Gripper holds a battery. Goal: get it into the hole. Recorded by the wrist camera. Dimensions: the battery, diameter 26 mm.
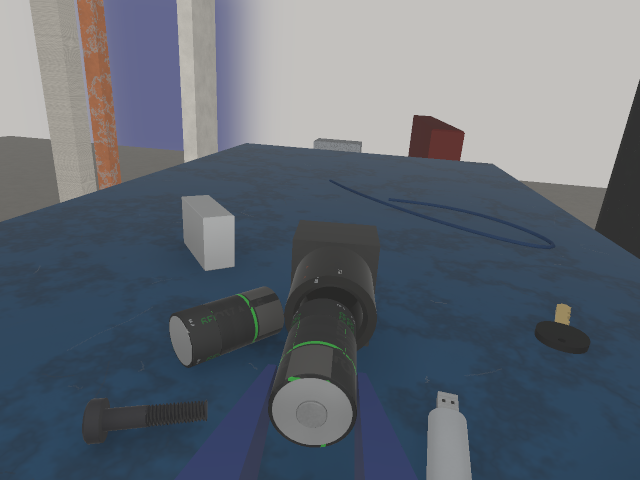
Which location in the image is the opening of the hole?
(330, 318)
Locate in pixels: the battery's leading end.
(323, 327)
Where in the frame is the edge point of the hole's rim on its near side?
(333, 288)
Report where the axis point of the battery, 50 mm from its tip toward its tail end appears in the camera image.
(311, 412)
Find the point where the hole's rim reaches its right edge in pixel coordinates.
(362, 321)
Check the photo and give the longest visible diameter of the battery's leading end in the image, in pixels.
65 px
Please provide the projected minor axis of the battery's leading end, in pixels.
57 px
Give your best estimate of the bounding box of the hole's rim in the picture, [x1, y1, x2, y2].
[297, 288, 363, 346]
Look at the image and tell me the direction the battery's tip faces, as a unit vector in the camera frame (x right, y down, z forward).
[0.07, -0.31, 0.95]
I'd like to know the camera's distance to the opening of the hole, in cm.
18.0 cm
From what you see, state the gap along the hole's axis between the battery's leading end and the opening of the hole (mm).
8.1 mm
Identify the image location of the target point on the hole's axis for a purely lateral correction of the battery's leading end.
(329, 328)
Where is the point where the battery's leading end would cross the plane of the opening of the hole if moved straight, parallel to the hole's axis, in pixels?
(324, 317)
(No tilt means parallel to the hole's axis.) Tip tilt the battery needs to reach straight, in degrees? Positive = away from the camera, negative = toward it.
-2°
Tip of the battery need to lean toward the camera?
Yes
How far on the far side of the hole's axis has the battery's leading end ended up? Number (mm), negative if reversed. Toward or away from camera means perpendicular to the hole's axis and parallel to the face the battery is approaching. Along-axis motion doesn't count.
-0.2
